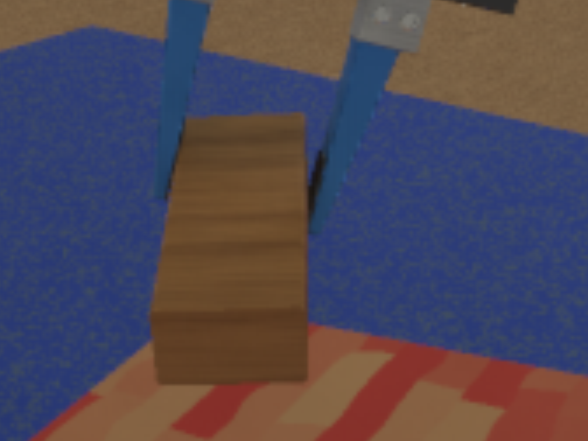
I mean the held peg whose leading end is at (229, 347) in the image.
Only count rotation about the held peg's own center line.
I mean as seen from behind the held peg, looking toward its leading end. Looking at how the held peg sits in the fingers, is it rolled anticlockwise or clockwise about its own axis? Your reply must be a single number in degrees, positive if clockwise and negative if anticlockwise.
17.5
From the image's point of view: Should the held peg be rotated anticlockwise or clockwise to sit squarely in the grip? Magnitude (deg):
clockwise, 17.5 degrees
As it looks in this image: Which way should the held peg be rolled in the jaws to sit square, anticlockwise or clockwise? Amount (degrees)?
clockwise, 17.5 degrees
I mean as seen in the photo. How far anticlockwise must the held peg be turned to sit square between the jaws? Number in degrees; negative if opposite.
-17.5
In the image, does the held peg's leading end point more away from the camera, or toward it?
toward
